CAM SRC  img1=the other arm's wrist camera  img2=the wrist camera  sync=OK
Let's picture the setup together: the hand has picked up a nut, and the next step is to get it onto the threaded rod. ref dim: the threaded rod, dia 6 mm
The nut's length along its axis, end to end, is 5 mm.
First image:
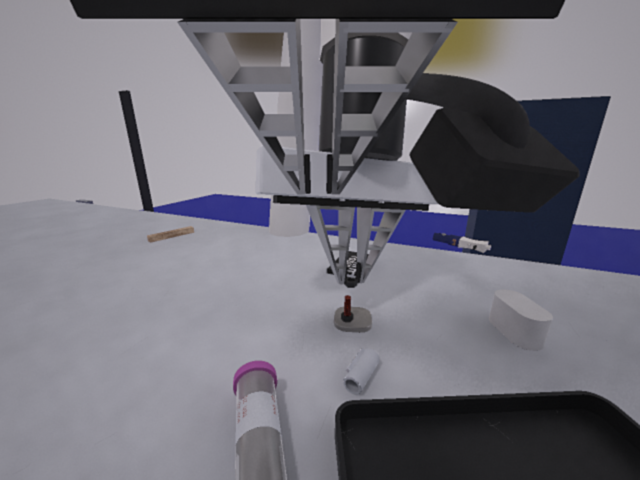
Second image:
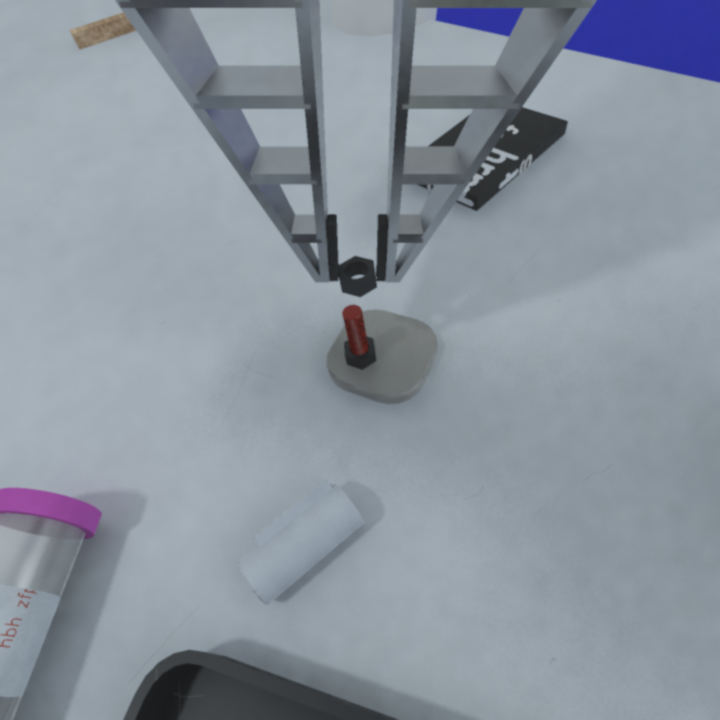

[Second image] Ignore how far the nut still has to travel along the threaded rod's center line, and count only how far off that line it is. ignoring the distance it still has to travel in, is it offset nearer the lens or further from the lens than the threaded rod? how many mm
further from the lens, 1.2 mm
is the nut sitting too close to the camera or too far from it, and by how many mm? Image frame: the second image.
too far from the camera, 1.2 mm
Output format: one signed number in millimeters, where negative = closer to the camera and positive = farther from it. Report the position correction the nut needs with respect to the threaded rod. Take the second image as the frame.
-1.2
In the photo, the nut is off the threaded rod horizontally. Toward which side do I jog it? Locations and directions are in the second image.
The left side
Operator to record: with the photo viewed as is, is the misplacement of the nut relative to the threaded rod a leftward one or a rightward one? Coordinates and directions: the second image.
Rightward
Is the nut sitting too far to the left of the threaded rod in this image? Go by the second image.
No
